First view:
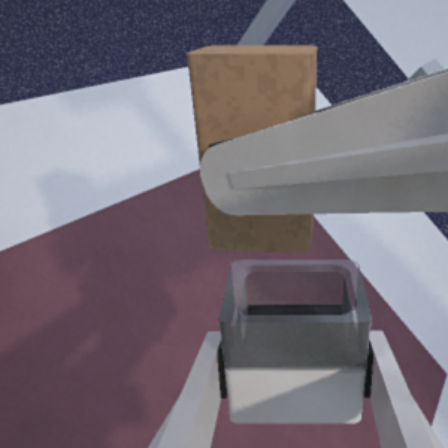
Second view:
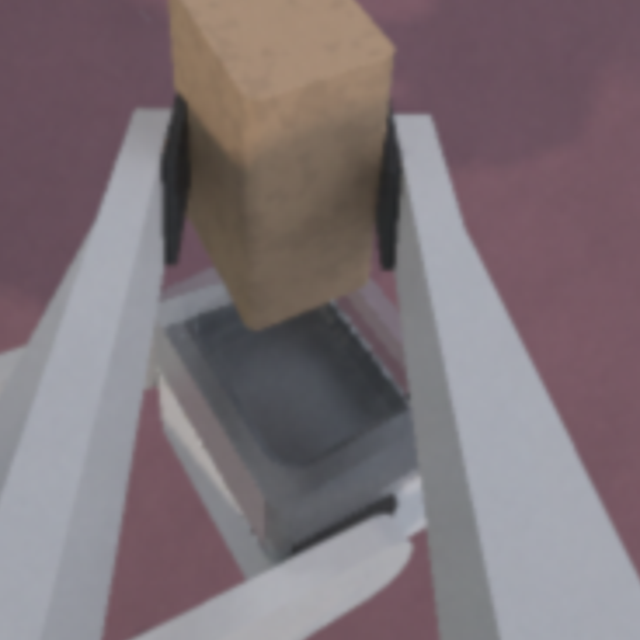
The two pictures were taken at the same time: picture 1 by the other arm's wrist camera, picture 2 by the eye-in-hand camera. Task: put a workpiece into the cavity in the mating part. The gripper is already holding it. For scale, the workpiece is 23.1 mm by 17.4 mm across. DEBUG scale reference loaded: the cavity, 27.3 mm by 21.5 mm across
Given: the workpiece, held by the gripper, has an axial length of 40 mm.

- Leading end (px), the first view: (263, 235)
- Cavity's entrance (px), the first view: (295, 287)
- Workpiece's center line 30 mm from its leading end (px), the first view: (257, 102)
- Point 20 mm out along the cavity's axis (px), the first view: (294, 215)
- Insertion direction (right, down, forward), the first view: [0.01, 0.85, 0.53]
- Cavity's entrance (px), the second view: (300, 347)
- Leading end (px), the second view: (272, 241)
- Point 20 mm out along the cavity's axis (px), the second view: (304, 257)
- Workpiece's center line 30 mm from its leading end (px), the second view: (275, 76)
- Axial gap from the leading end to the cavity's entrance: 15 mm
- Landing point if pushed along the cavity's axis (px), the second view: (271, 307)
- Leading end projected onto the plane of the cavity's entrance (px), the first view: (266, 288)
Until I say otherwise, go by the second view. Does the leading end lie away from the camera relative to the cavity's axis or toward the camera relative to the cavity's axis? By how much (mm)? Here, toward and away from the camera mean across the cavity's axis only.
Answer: Away, 6 mm
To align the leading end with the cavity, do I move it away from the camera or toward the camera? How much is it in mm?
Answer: Toward, 6 mm
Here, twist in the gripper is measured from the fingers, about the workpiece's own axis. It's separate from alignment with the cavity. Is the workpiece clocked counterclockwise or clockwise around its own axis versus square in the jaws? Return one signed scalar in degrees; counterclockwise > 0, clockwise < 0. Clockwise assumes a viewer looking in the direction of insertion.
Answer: 27
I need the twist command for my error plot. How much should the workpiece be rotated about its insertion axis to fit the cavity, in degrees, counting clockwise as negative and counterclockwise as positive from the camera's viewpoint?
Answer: 5°
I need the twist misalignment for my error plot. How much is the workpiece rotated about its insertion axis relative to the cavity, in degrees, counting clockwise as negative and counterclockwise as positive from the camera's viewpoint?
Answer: -5°
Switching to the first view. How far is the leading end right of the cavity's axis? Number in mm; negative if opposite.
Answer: -7
